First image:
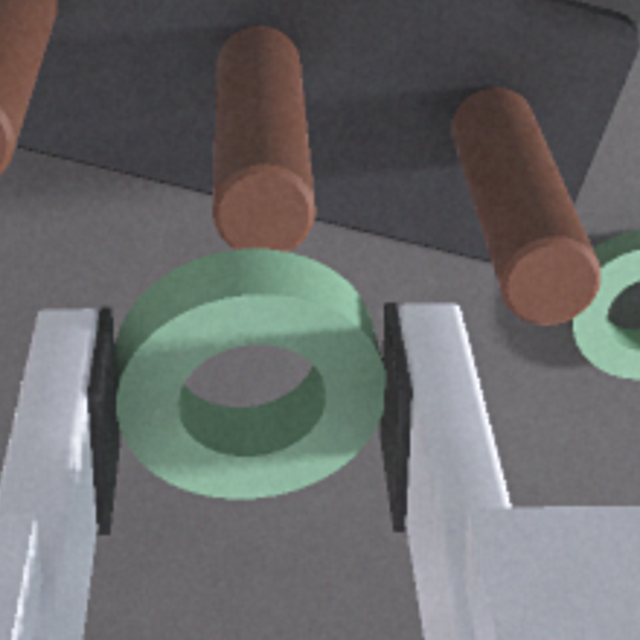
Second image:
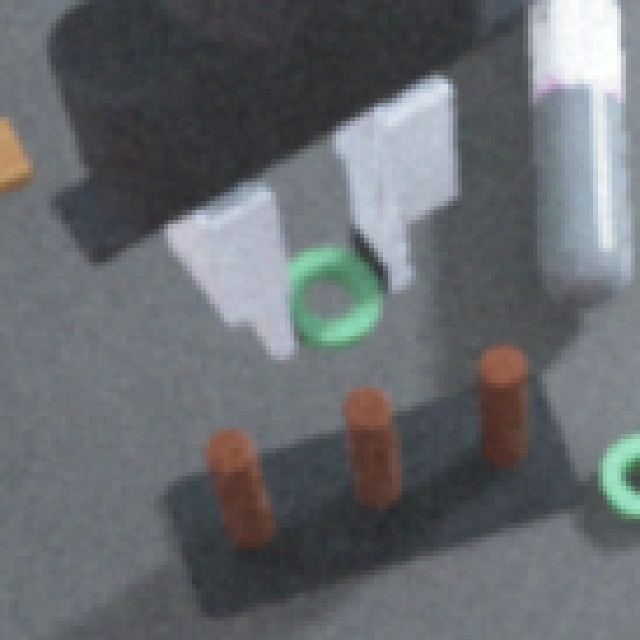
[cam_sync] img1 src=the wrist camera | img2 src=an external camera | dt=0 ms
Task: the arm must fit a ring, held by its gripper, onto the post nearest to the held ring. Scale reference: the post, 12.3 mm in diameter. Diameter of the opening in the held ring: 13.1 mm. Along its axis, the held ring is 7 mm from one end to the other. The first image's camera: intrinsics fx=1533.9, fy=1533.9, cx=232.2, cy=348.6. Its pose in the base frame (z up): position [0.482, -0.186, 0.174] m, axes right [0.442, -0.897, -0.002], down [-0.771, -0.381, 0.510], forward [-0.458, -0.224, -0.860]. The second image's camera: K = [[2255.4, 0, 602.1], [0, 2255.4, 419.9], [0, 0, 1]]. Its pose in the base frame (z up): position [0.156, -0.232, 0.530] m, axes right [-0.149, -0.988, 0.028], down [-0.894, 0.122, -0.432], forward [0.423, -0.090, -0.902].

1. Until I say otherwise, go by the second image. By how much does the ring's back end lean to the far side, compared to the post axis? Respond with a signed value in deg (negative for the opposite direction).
-6
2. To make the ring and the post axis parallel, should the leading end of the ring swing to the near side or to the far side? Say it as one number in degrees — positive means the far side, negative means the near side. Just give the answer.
-6
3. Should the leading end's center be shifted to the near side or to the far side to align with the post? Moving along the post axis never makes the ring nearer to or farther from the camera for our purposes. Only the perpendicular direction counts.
Near side
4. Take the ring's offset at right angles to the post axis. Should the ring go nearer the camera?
Yes
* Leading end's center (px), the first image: (245, 353)
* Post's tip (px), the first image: (263, 214)
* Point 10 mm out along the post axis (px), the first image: (265, 253)
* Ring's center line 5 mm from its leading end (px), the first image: (250, 389)
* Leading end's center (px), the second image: (327, 305)
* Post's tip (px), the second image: (366, 407)
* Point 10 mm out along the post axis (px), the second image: (363, 390)
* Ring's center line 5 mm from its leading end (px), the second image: (329, 297)
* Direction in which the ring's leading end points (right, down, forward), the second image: [-0.19, 0.35, 0.92]
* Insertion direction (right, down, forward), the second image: [-0.03, 0.43, 0.90]
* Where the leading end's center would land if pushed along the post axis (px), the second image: (341, 389)
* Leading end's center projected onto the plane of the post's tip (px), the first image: (243, 154)
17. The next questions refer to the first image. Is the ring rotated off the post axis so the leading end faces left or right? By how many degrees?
Left, 5°
